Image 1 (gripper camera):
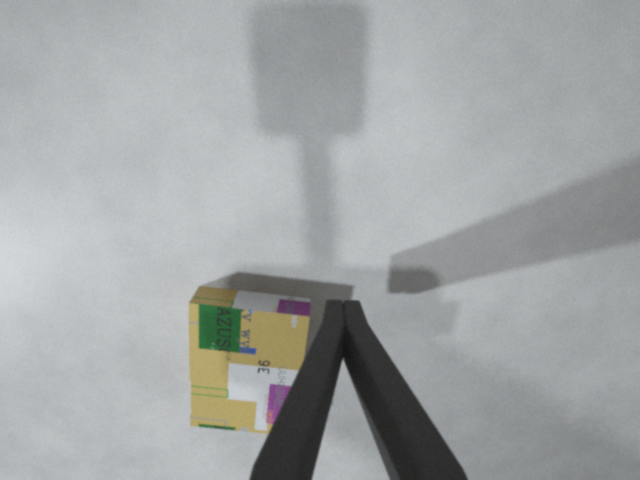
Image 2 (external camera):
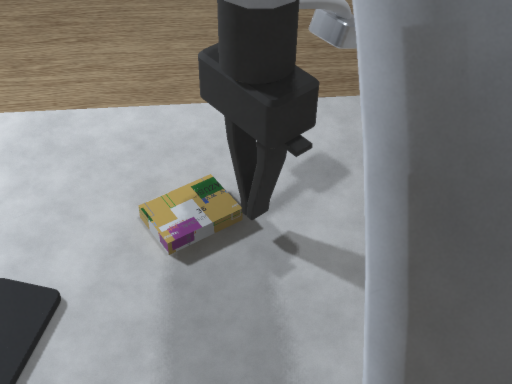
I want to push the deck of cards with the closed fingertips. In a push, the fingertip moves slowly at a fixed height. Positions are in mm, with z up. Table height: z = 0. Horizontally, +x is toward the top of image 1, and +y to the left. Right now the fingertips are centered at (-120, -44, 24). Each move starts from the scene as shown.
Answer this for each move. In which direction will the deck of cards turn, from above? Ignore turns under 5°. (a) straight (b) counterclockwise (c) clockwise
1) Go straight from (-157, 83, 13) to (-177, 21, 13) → b
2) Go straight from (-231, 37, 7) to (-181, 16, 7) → a
